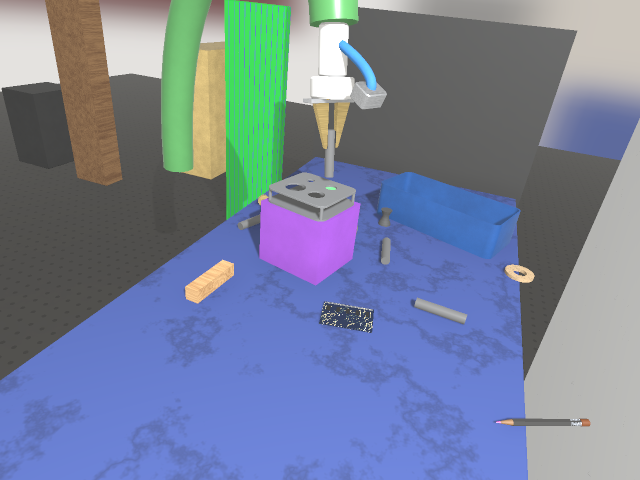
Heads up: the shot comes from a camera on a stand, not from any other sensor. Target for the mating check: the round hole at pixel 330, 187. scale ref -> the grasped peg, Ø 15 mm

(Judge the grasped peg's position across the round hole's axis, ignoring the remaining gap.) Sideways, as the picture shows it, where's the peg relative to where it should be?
Too far left
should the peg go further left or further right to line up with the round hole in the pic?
further right
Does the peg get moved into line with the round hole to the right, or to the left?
right
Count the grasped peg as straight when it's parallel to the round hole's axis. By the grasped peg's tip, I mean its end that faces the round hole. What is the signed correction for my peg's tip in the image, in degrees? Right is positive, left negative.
-5°
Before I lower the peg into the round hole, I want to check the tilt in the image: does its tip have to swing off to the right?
No
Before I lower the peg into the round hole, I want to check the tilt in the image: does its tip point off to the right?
Yes
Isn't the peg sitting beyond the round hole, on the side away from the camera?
Yes
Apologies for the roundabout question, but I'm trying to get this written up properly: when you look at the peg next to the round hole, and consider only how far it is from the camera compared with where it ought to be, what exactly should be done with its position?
Move it closer to the camera
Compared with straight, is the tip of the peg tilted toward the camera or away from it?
The tip is tilted 8° toward the camera.
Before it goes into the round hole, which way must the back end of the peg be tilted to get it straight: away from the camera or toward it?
The back end must be tilted 8° toward the camera.
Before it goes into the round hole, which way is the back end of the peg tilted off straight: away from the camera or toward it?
The back end is tilted 8° away from the camera.
